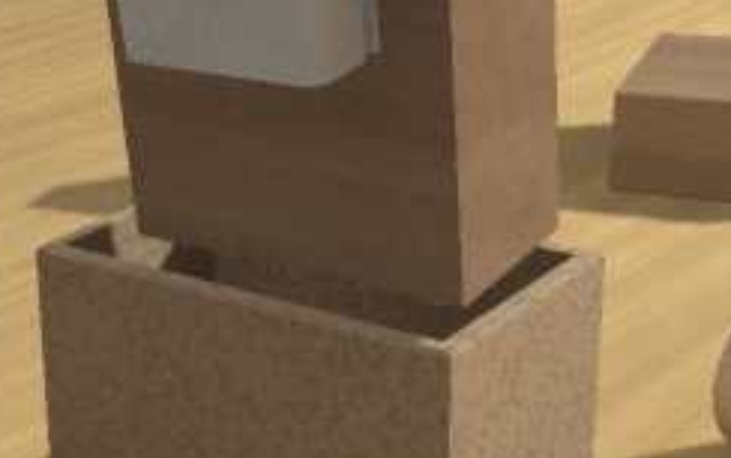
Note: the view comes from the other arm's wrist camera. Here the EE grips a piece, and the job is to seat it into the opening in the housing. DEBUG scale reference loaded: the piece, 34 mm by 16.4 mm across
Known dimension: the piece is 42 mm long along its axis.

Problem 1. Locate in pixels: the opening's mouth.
[311, 249]
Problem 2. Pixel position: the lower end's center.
[341, 234]
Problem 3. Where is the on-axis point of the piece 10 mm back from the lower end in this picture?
[332, 132]
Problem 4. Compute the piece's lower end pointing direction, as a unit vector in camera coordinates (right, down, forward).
[0.14, 0.89, 0.44]
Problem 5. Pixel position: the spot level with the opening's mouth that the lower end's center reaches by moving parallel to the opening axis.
[340, 263]
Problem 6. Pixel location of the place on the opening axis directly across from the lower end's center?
[311, 221]
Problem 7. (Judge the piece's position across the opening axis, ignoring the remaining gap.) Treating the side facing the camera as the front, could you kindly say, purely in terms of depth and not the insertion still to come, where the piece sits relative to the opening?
In front of it
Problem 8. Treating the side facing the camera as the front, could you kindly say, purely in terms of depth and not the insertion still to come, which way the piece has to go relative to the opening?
Toward the back
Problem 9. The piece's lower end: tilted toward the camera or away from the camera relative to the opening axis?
away
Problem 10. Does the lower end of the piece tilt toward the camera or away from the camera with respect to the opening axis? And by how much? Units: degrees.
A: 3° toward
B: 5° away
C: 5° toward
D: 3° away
B
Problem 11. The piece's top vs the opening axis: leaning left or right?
left
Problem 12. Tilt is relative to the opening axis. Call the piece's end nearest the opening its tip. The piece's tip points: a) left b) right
b
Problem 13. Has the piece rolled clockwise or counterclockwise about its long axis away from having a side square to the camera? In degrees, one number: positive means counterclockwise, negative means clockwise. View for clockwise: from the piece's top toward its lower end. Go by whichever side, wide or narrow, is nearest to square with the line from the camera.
-35
